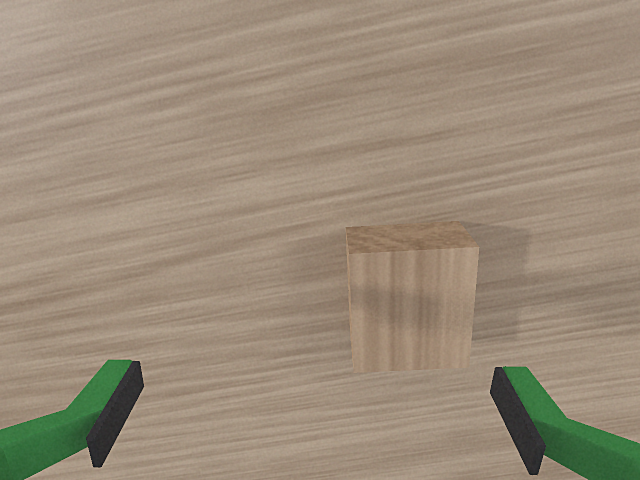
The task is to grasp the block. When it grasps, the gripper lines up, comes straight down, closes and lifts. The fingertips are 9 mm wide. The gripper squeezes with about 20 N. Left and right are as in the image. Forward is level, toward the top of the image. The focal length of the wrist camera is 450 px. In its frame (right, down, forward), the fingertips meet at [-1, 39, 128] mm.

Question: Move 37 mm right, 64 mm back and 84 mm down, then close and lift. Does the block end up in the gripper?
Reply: No

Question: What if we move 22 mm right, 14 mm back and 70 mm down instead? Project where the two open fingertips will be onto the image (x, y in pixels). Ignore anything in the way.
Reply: [256, 292] and [482, 296]

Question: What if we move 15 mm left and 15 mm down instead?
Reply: [112, 342] and [428, 347]

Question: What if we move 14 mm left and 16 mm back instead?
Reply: [103, 416] and [435, 422]

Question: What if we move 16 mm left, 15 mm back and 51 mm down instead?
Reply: [155, 318] and [402, 322]

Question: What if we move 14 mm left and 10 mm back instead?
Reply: [100, 400] and [438, 406]
